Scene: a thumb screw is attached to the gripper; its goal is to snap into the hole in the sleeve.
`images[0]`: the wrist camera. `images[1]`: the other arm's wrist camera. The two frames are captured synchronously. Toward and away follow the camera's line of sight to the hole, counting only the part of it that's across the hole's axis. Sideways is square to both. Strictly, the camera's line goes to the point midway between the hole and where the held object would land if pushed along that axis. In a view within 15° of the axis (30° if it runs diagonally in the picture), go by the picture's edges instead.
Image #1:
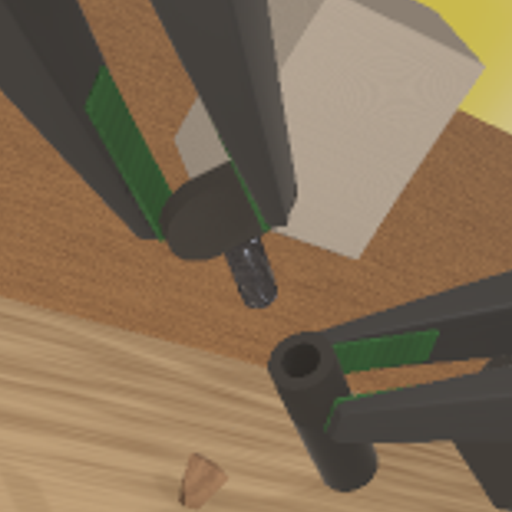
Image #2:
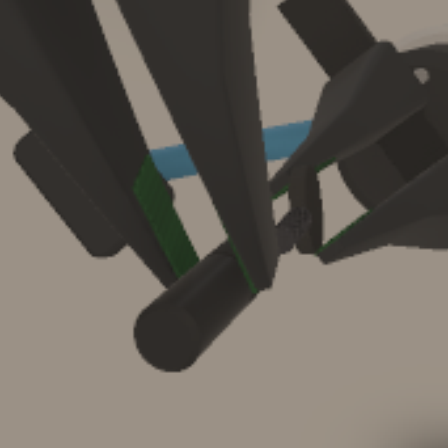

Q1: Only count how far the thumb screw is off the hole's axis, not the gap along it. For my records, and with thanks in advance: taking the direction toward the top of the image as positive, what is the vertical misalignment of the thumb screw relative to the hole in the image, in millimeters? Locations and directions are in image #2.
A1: -1.6 mm
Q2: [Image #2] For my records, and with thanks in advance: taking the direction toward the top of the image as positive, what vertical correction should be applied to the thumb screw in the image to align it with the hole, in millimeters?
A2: +1.6 mm
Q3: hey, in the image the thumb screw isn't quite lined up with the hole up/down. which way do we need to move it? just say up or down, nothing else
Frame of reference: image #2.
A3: up
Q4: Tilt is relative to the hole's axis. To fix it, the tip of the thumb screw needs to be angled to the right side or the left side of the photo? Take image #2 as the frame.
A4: It needs to be angled to the left side.
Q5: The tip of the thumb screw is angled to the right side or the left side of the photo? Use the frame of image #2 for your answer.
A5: It is angled to the right side.
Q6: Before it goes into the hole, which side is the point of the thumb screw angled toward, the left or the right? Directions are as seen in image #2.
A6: It's angled toward the right.
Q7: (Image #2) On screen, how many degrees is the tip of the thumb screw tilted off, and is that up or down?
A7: 2°, down
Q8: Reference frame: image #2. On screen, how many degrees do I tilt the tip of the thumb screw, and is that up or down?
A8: 2°, up
